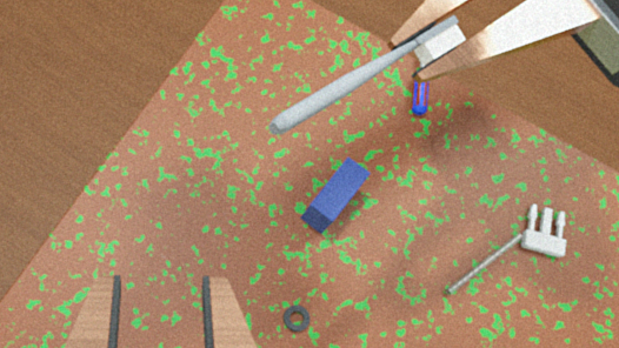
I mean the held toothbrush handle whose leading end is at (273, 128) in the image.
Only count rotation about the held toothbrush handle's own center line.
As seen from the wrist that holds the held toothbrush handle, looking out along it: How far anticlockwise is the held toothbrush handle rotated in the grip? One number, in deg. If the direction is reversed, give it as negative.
9
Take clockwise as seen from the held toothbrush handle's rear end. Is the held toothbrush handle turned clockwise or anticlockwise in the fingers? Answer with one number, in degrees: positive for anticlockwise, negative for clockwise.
9
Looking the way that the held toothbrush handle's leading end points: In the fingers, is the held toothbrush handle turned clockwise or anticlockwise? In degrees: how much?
anticlockwise, 9 deg
